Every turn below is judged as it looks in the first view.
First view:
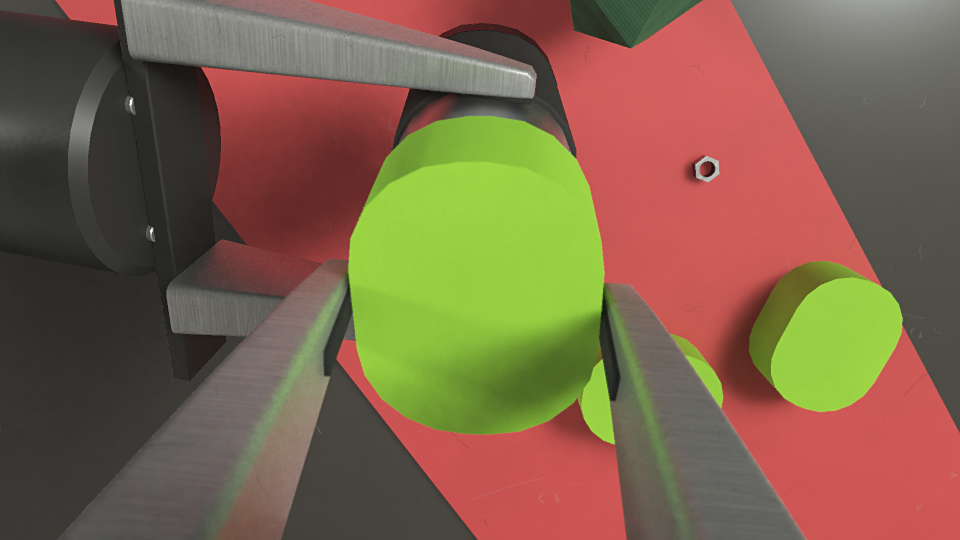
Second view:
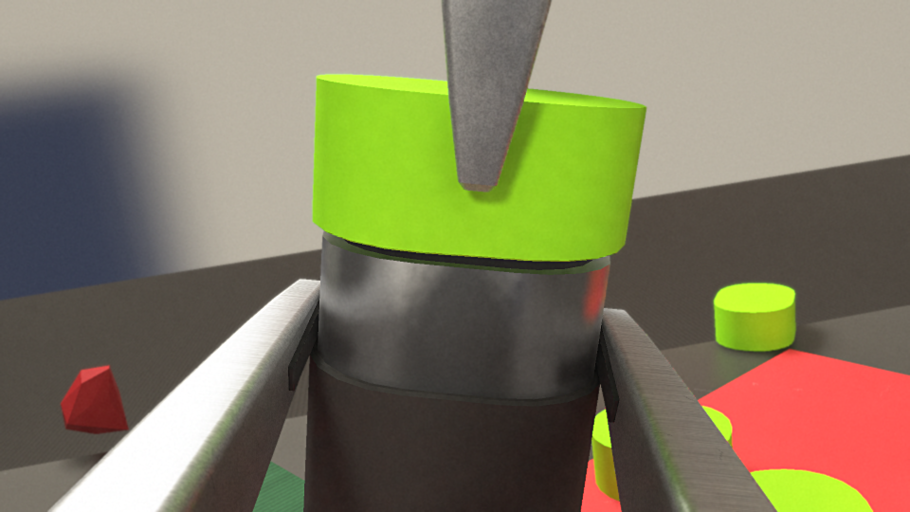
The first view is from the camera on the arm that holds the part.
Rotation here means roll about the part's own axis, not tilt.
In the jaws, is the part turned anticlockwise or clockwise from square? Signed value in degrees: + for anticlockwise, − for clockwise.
5
